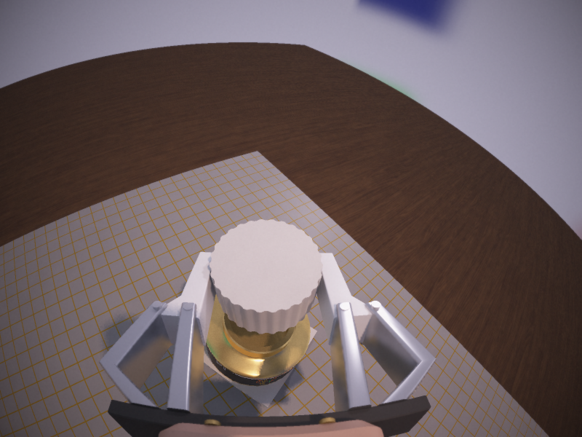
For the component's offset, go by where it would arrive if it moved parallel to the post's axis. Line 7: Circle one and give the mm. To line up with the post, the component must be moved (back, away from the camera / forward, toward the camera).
Forward, toward the camera, 5 mm

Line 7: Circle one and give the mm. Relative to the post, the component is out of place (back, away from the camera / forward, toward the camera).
Back, away from the camera, 5 mm

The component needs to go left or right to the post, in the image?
Right

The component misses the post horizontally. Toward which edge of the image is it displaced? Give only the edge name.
left

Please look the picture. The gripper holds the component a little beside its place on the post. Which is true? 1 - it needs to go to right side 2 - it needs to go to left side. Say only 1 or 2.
1

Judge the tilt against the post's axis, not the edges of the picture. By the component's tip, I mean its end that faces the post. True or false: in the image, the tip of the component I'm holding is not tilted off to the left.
True
